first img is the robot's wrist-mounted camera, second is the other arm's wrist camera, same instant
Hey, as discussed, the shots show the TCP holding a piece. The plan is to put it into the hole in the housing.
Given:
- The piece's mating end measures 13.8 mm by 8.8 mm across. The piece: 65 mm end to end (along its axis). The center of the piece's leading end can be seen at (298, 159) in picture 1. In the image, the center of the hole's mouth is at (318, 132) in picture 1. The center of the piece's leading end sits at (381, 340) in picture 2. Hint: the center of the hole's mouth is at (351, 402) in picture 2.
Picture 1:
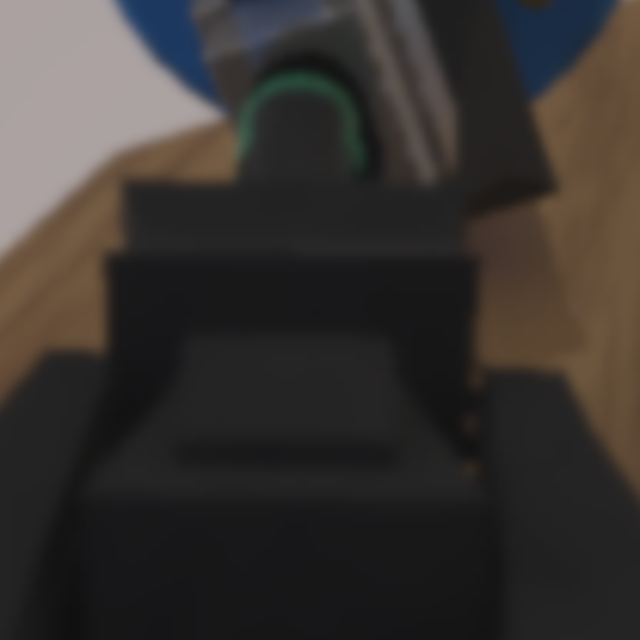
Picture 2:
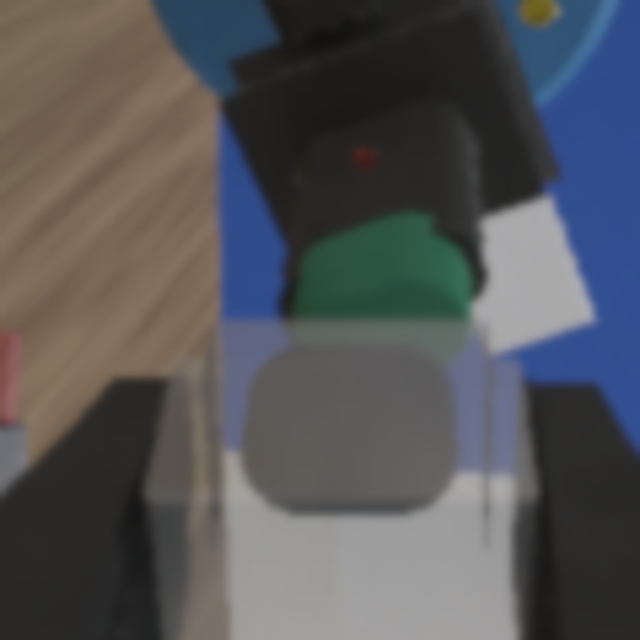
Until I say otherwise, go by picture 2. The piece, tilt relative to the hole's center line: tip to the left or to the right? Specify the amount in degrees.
0 degrees
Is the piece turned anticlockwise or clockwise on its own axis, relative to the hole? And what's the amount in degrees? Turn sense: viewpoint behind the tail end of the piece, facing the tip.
21 degrees clockwise
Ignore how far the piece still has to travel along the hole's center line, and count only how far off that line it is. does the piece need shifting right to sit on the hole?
no
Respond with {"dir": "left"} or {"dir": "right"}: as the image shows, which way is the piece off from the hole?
{"dir": "right"}
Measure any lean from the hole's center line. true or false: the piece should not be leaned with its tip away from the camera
true
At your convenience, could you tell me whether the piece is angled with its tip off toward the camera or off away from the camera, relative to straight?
Away
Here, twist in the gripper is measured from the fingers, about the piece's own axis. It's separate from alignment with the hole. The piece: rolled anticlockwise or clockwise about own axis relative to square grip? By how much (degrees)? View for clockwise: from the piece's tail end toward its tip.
0 degrees
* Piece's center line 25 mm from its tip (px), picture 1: (294, 309)
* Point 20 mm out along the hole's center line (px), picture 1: (302, 241)
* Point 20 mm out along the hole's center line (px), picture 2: (357, 275)
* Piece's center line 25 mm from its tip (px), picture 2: (383, 190)
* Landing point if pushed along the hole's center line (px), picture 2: (380, 406)
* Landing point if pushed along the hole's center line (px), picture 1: (306, 112)
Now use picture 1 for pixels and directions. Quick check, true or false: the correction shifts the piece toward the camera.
False
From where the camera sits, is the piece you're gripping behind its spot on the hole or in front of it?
In front
